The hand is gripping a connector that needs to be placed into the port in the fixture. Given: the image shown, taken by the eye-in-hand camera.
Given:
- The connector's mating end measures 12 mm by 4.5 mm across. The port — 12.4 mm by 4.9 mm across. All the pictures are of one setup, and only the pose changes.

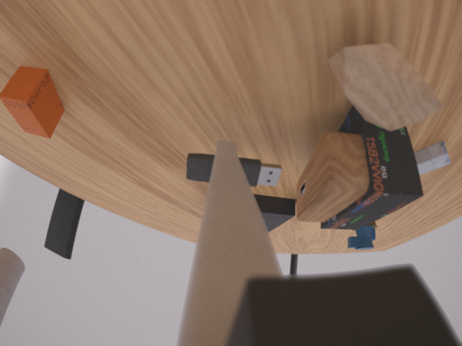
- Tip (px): (278, 175)
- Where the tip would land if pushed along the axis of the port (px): (305, 177)

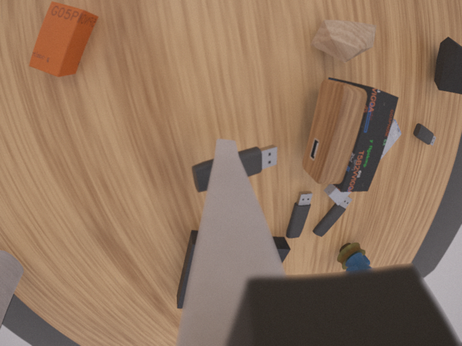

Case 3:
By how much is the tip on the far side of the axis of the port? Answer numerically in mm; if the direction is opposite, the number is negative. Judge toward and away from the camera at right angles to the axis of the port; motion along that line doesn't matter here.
-0.9
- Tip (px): (274, 154)
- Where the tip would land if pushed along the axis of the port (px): (314, 157)

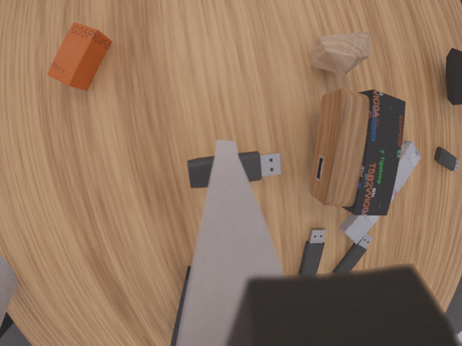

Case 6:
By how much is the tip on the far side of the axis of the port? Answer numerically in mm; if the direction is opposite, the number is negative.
1.9
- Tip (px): (279, 163)
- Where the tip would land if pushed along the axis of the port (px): (318, 167)

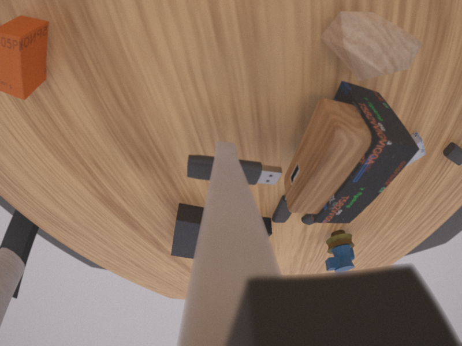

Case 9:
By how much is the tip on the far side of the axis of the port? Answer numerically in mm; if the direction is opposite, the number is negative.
2.7
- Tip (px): (278, 176)
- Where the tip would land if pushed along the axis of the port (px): (292, 177)

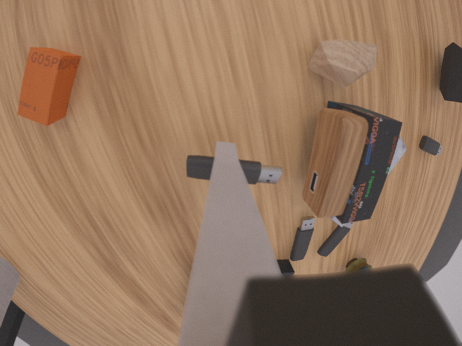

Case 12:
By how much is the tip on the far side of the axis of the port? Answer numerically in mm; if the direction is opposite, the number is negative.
-7.4
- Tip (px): (278, 175)
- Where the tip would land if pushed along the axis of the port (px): (319, 174)

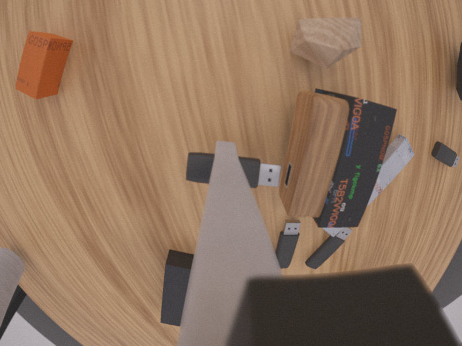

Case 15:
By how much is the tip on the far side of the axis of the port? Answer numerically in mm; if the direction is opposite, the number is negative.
2.5
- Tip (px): (278, 175)
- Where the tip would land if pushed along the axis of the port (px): (286, 176)

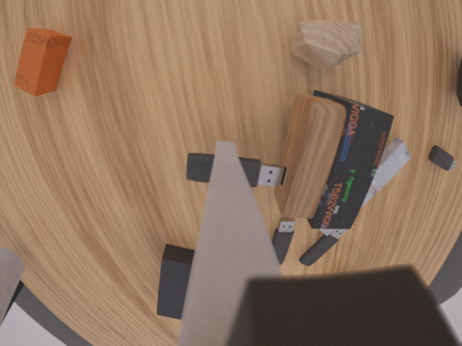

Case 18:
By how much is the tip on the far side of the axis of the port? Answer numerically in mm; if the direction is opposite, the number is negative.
0.0
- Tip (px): (278, 175)
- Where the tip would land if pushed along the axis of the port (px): (283, 176)

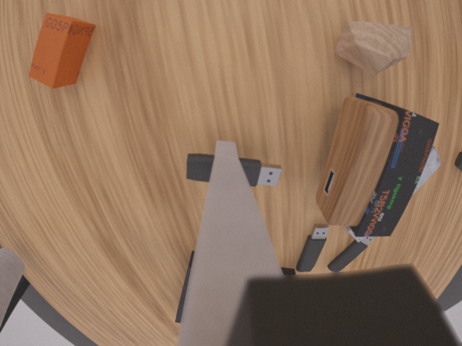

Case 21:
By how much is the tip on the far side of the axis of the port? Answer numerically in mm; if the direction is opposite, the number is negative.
12.3
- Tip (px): (278, 175)
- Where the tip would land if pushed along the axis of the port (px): (320, 180)
